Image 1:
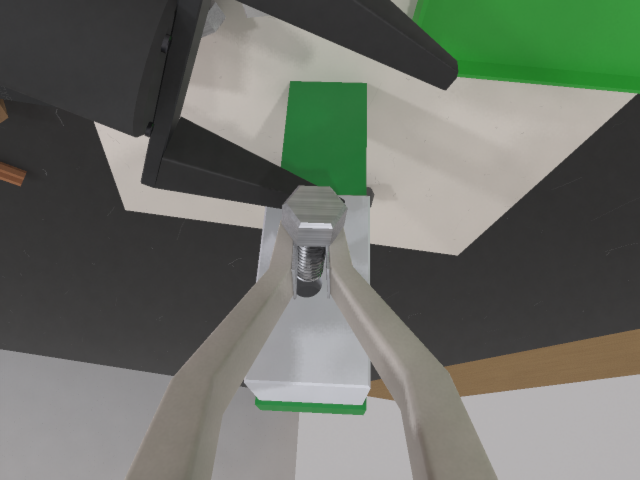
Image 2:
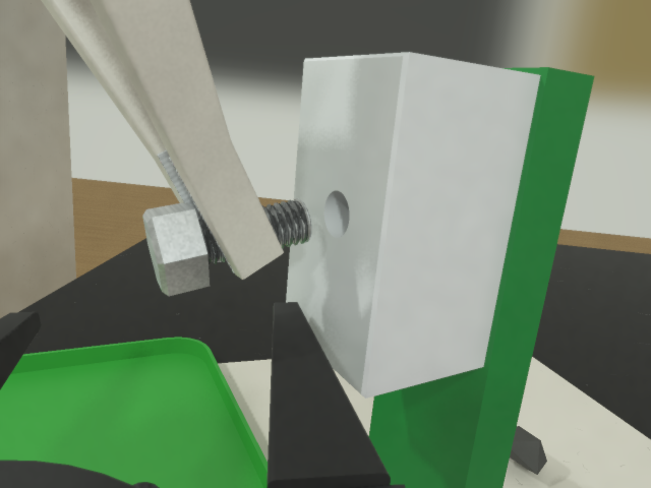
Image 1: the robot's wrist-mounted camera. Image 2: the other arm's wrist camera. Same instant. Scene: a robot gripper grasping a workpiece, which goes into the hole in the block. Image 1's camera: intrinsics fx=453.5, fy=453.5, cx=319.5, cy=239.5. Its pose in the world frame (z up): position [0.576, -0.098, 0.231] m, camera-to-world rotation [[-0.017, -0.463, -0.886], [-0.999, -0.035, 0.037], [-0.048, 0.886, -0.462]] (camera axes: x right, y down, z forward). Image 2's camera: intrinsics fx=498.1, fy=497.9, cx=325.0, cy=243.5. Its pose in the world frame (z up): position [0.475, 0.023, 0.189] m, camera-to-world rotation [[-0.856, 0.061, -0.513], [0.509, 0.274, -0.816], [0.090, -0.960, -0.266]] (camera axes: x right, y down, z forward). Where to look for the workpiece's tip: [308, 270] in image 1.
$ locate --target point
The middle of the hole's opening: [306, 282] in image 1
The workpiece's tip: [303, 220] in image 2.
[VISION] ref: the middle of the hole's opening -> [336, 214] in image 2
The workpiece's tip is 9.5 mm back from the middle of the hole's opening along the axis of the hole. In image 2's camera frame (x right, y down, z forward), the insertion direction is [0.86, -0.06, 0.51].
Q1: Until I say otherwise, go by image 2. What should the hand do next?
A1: Tilt the workpiece's rear end 9° toward the top of the picture and 8° to the near side, pivoting on its leading end. Shift the workpiece 1.3 mm toward the top of the picture and 1.2 mm to the near side. Then push it straight in.
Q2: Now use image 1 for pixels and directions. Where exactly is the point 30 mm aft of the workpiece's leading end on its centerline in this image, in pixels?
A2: [313, 220]
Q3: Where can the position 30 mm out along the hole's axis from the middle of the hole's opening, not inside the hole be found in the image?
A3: [303, 250]
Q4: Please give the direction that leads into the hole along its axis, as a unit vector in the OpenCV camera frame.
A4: [0.01, 0.46, 0.89]
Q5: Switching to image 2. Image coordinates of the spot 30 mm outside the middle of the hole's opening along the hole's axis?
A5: [229, 218]
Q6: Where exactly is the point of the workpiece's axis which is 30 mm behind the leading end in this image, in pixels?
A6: [187, 245]
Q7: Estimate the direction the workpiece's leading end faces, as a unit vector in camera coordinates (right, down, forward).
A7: [0.90, -0.22, 0.38]
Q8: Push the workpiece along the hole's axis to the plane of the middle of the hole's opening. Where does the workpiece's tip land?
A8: [334, 219]
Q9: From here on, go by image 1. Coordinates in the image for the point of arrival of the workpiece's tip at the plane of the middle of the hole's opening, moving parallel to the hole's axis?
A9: [308, 279]
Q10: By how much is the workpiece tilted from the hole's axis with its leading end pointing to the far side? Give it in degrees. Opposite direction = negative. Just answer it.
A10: -10
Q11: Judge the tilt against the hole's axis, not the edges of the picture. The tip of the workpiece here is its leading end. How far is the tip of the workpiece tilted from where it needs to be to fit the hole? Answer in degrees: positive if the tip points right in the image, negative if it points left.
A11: -7°
